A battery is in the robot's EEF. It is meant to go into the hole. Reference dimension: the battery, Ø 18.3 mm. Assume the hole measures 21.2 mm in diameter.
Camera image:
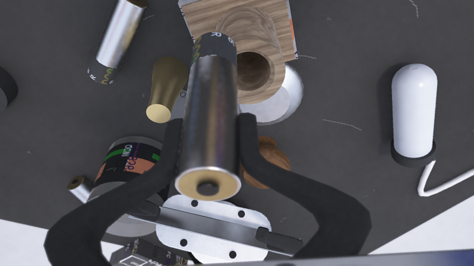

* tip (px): [215, 51]
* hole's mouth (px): [248, 74]
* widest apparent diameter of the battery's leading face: 44 px
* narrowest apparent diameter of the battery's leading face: 37 px
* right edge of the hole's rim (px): [270, 74]
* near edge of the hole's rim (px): [249, 53]
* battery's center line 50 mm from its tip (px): [210, 144]
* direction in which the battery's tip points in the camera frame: [-0.02, -0.76, 0.65]

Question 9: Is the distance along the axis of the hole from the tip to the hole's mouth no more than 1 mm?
no
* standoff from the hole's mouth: 5.4 mm
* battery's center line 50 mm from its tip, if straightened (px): [207, 129]
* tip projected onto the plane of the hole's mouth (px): [215, 45]

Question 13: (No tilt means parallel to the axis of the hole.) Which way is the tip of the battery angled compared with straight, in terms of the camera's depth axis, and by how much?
Toward the camera, 7°

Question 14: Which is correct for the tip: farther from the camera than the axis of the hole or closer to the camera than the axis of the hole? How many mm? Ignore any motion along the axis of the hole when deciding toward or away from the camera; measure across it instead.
closer, 14.5 mm

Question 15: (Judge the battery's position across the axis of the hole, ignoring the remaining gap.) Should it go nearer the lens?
No

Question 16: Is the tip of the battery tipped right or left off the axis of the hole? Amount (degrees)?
0°
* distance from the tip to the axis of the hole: 20.7 mm
